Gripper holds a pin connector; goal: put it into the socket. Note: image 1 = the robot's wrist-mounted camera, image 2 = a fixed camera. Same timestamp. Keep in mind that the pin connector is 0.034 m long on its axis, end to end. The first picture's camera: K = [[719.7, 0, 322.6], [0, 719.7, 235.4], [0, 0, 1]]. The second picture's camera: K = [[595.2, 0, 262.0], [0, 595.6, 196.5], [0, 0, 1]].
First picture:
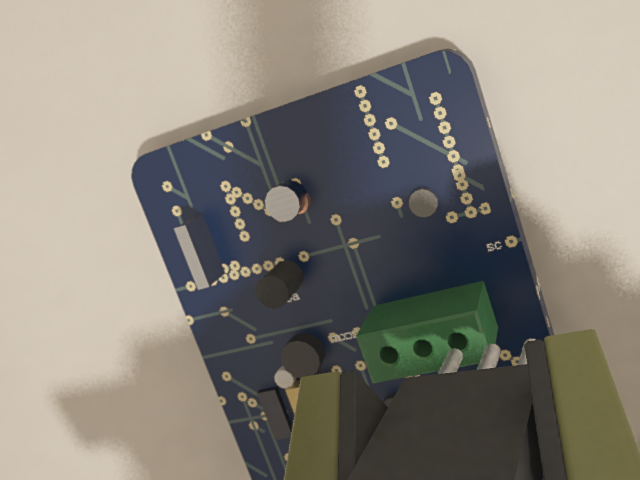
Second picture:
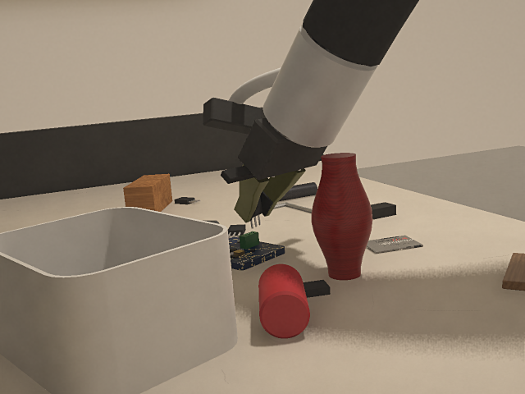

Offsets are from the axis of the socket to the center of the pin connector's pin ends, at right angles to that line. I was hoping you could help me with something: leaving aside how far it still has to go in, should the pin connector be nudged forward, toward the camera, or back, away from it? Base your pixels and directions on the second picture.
forward

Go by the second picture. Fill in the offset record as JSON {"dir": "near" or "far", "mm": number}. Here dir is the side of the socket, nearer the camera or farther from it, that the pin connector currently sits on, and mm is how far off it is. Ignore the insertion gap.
{"dir": "far", "mm": 7.2}

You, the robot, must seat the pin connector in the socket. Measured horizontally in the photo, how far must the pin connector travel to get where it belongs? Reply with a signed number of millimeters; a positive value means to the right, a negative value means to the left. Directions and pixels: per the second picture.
-7.4 mm

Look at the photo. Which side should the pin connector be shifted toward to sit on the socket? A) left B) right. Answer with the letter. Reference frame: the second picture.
A

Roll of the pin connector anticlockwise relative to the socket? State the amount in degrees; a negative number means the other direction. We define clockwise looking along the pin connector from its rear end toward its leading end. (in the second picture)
-1.7

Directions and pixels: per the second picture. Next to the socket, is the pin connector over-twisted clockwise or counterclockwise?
clockwise

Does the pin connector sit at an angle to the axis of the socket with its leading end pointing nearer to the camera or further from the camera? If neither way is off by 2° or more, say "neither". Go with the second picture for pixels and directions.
further

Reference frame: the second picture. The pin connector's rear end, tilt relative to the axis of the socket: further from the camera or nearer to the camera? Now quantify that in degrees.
nearer, 3.8°
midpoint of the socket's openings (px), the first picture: (422, 349)
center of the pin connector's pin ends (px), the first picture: (492, 350)
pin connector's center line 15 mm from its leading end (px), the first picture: (470, 410)
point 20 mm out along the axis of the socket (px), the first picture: (394, 424)
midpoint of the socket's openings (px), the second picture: (248, 233)
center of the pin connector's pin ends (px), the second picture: (256, 226)
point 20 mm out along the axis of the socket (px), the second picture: (247, 212)
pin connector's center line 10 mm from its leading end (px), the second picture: (254, 216)
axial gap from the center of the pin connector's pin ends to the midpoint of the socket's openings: 4.5 mm
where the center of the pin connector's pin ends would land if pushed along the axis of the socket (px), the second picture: (256, 231)
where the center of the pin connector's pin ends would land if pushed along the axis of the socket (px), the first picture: (495, 336)

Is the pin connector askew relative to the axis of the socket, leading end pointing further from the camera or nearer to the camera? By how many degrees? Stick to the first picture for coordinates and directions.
nearer, 2.6°

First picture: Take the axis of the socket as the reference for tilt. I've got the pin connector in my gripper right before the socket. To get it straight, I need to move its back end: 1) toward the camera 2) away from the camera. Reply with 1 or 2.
1
